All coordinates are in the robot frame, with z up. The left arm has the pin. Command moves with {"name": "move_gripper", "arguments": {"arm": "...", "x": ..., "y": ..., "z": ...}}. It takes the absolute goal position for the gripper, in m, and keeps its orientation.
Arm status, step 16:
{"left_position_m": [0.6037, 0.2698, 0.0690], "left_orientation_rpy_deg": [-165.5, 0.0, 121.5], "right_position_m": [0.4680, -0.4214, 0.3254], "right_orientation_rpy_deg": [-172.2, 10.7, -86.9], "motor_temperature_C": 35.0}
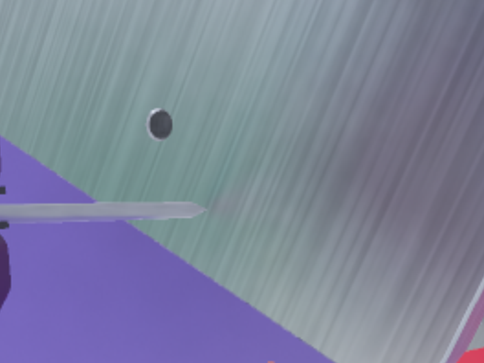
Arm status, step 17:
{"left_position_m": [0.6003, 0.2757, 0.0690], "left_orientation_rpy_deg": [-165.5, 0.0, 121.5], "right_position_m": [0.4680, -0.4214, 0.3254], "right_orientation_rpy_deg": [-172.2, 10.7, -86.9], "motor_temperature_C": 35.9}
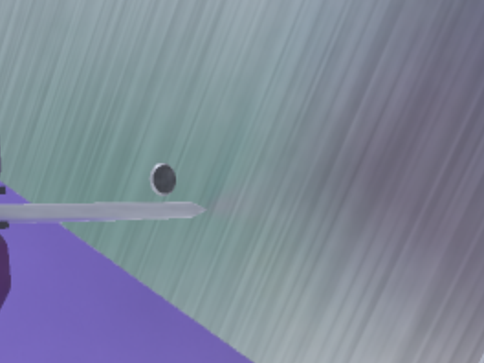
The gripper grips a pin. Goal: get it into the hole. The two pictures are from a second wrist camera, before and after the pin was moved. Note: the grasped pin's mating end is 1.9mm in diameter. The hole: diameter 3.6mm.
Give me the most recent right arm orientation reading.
[-172.2, 10.7, -86.9]
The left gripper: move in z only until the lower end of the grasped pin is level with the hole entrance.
{"name": "move_gripper", "arguments": {"arm": "left", "x": 0.6003, "y": 0.2757, "z": 0.0688}}
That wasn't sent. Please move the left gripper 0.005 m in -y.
{"name": "move_gripper", "arguments": {"arm": "left", "x": 0.6003, "y": 0.2707, "z": 0.0690}}
